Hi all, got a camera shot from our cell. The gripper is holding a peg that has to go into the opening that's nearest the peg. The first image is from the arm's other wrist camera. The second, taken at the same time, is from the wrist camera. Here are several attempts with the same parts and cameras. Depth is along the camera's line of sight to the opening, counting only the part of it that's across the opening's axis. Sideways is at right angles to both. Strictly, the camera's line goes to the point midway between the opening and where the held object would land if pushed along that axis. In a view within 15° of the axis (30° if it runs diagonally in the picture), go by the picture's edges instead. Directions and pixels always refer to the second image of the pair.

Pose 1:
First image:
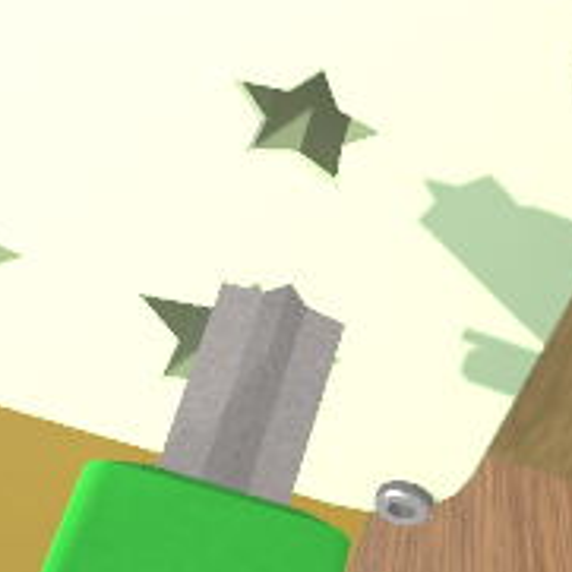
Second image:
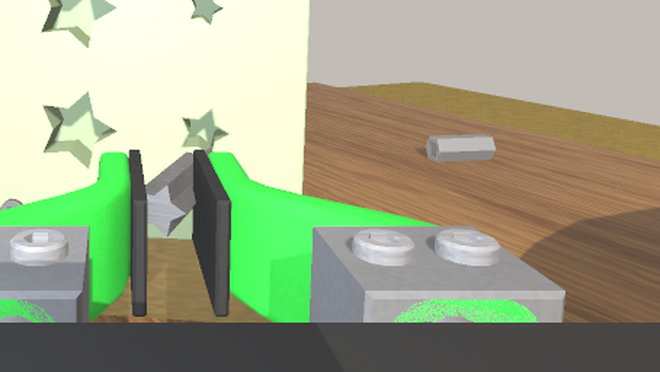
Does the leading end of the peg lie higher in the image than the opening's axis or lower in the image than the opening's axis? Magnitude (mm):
Lower, 2.4 mm
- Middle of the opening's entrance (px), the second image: (203, 134)
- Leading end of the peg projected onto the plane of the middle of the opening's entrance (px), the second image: (205, 144)

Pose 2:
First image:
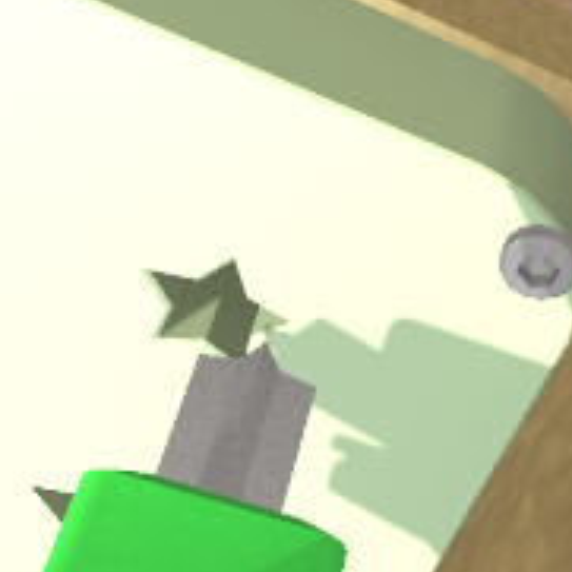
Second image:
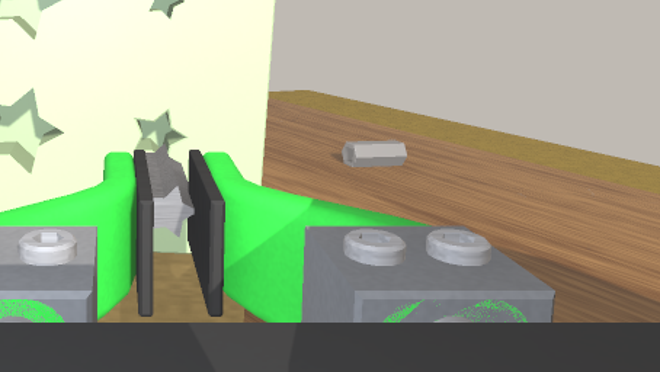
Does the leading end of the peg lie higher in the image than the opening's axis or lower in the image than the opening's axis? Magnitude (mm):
Lower, 4.5 mm
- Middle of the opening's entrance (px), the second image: (157, 136)
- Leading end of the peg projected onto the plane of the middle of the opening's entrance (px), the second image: (156, 157)

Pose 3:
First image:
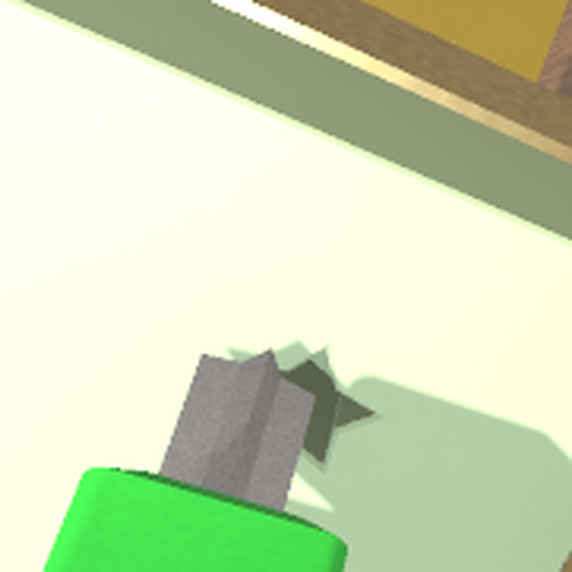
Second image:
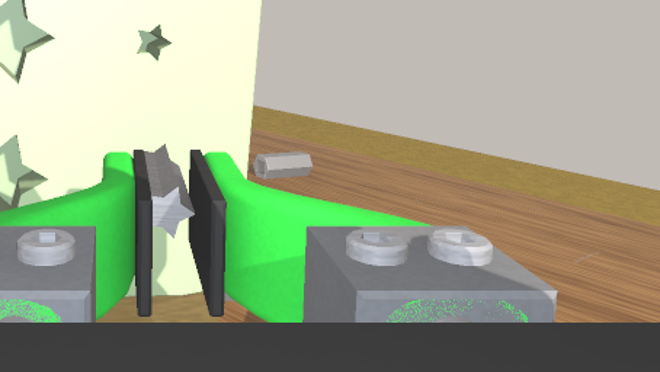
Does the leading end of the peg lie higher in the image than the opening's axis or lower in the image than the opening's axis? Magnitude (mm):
Higher, 3.9 mm
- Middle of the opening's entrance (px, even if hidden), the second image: (143, 180)
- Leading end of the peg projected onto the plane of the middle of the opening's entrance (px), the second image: (153, 161)

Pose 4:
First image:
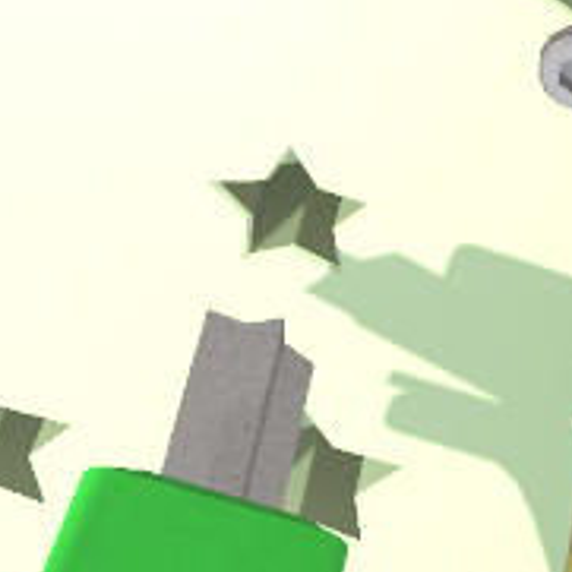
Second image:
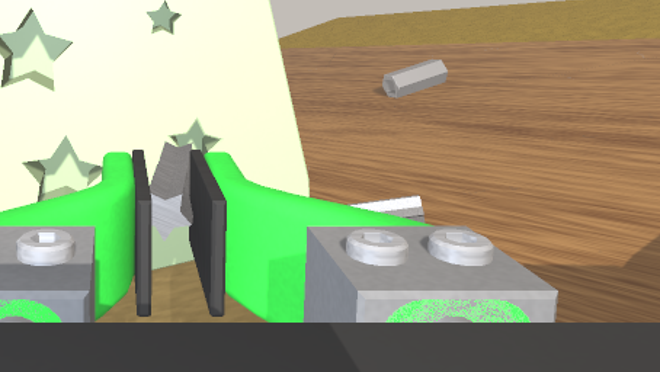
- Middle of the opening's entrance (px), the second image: (194, 146)
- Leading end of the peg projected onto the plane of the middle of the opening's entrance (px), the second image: (174, 146)

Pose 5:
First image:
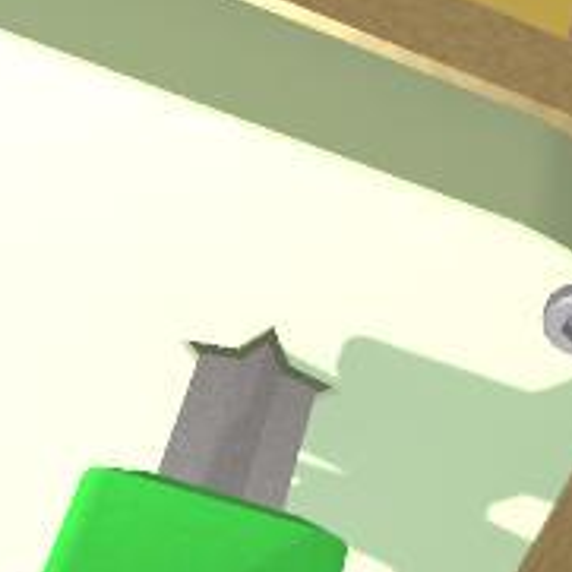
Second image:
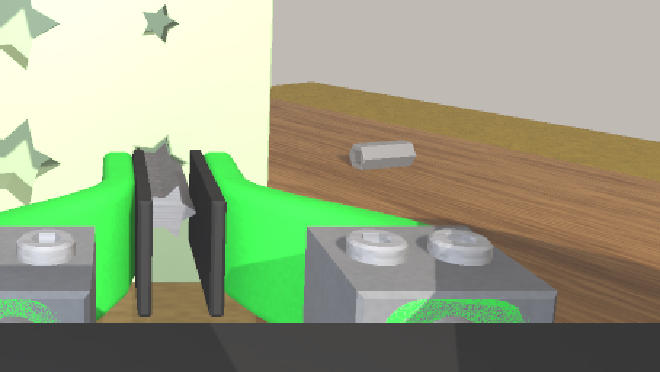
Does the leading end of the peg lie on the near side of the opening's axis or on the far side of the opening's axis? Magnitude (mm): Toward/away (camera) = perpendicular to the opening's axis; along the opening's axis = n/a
0.0 mm
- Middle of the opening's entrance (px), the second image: (157, 164)
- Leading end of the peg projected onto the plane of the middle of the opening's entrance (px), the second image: (157, 164)
